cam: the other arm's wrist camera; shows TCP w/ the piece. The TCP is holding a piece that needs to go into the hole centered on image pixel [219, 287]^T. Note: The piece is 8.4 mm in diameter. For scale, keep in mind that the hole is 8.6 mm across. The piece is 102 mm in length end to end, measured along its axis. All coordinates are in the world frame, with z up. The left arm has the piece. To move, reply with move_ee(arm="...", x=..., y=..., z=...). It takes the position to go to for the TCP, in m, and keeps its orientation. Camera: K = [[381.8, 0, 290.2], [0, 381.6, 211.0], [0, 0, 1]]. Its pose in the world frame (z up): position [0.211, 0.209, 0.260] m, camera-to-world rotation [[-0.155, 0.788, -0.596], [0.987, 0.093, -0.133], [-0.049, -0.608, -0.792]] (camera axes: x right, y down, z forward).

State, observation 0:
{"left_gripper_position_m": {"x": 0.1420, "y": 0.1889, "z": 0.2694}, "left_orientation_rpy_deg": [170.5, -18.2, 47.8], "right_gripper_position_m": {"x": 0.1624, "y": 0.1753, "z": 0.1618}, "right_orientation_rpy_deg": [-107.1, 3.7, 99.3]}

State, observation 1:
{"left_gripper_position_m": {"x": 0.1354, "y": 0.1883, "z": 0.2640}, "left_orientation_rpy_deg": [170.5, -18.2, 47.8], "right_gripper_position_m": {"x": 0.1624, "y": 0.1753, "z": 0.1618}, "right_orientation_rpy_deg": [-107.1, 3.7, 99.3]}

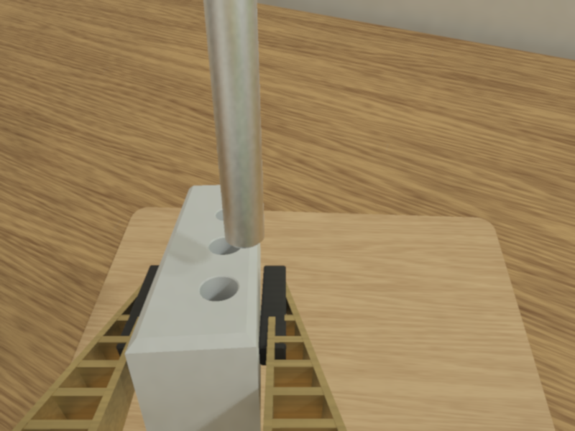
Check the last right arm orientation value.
[-107.1, 3.7, 99.3]
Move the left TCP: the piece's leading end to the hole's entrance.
move_ee(arm="left", x=0.1425, y=0.1825, z=0.2541)
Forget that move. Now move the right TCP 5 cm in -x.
move_ee(arm="right", x=0.1124, y=0.1753, z=0.1618)
